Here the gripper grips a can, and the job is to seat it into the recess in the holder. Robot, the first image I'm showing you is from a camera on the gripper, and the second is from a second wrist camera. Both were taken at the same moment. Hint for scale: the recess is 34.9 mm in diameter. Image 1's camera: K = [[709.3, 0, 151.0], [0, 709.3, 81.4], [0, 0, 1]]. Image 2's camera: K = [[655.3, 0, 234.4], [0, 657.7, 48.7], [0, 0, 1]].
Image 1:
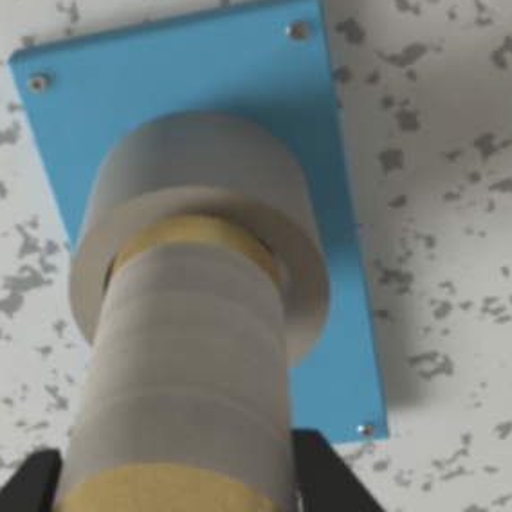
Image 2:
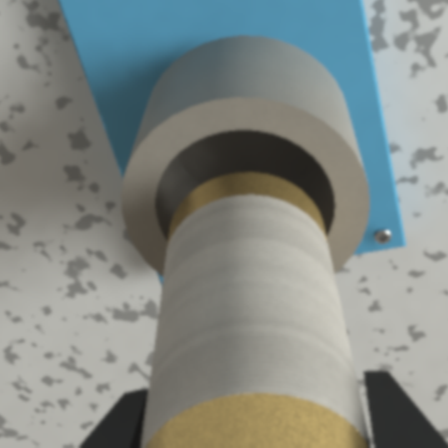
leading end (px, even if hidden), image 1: (195, 278)
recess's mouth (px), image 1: (197, 298)
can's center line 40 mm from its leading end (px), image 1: (179, 482)
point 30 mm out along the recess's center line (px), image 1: (194, 438)
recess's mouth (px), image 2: (244, 208)
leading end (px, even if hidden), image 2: (246, 232)
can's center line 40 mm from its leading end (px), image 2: (253, 415)
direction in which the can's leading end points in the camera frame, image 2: [-0.01, -0.38, 0.93]
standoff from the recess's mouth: 0.7 mm
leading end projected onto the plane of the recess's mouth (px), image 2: (246, 230)
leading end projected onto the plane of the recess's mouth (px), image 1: (195, 276)
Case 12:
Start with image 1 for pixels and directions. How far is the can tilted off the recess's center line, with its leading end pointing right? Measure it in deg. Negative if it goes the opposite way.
2
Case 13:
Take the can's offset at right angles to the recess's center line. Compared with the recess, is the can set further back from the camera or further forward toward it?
Further forward
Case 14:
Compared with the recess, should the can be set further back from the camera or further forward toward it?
Further back
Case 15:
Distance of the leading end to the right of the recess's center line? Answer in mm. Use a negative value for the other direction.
-0.4
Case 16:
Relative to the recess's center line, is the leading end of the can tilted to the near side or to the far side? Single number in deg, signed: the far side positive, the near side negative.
-1
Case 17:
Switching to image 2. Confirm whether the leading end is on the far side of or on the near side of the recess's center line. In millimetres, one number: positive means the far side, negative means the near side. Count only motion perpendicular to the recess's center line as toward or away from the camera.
5.1
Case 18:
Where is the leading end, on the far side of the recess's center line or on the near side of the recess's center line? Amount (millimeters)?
far side, 5.1 mm
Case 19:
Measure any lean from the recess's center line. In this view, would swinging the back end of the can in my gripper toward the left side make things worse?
No
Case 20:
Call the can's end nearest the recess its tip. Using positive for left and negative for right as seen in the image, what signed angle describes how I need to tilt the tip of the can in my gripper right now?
-2°
